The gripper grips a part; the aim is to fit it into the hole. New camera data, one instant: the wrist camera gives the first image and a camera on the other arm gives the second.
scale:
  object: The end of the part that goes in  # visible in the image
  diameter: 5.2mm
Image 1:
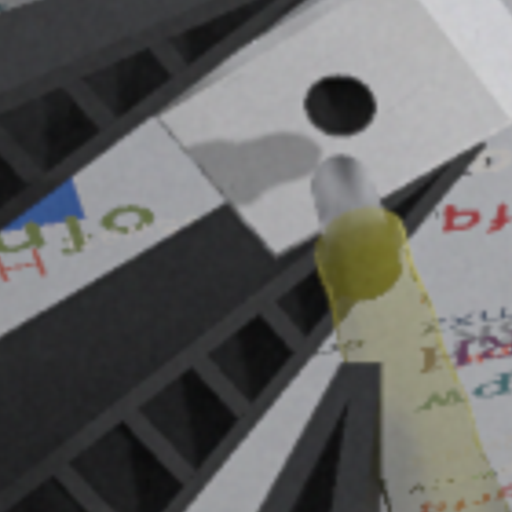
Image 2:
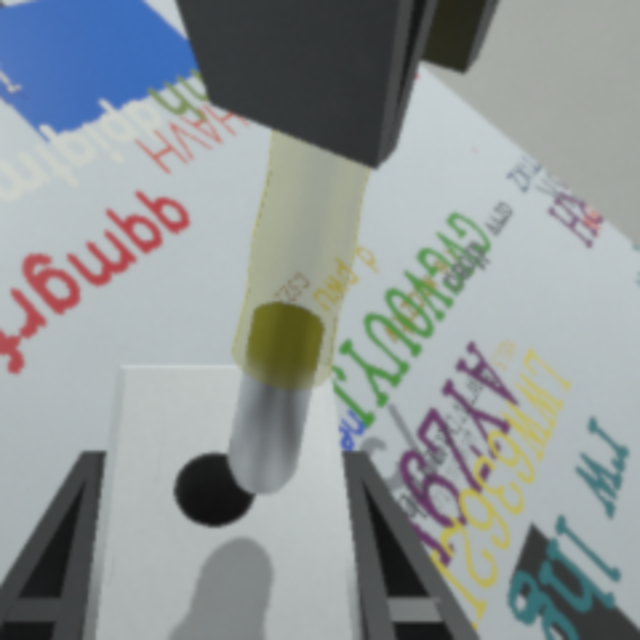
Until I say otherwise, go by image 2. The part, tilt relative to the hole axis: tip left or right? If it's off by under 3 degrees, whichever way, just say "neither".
left
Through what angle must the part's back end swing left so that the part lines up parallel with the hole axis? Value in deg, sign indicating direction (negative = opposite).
9
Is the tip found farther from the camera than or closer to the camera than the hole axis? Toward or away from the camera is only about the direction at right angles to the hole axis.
closer
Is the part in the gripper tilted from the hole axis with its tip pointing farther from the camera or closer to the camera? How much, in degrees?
closer, 15 degrees
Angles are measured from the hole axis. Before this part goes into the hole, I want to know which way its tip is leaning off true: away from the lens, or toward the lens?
Toward the lens
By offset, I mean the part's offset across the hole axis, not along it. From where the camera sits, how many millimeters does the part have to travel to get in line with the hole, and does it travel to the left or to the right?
3.4 mm, to the left
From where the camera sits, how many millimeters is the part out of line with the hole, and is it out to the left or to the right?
3.4 mm, to the right
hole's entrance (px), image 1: (340, 106)
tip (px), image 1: (337, 174)
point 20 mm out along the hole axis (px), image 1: (310, 261)
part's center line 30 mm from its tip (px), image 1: (425, 446)
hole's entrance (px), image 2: (214, 488)
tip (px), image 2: (259, 476)
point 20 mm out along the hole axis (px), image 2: (213, 297)
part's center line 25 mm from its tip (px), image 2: (319, 163)
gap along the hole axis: 4.3 mm
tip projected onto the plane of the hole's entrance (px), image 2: (258, 513)
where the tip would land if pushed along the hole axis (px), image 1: (343, 144)
